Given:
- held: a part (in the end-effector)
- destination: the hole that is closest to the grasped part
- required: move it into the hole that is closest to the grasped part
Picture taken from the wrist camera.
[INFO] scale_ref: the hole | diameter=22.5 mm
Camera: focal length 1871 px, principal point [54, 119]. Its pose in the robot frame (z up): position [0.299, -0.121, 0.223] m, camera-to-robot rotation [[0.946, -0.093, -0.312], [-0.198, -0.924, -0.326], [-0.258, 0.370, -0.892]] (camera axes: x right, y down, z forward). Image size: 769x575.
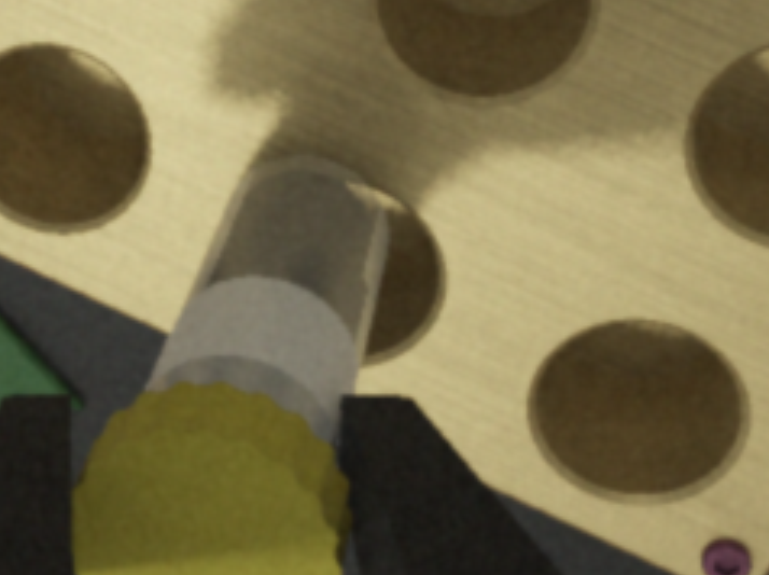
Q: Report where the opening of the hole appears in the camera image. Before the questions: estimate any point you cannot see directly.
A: [339, 275]
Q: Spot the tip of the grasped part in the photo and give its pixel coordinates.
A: [306, 228]
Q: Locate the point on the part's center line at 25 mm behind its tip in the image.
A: [272, 332]
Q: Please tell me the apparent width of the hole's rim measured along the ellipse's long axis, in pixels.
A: 198 px
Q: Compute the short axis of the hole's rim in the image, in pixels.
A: 172 px
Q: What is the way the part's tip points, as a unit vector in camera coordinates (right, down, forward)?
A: [0.26, -0.37, 0.89]
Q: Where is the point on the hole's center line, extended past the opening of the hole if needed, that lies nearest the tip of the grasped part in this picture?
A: [337, 281]
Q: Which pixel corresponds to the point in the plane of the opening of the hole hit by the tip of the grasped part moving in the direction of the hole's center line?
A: [308, 221]
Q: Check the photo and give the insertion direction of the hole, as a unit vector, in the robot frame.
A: [0.00, 0.00, -1.00]
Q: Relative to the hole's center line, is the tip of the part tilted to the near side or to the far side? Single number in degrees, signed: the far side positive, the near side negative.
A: 0
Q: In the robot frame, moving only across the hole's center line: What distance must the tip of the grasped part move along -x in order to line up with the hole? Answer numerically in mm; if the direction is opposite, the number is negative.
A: -2.5
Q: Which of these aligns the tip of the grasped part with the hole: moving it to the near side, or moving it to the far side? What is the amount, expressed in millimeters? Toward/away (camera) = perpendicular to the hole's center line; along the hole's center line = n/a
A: Far side, 5.4 mm
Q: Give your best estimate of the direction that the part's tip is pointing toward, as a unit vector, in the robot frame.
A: [0.00, 0.00, -1.00]
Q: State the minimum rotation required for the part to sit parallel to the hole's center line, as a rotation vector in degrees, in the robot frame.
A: [0, 0, 0]
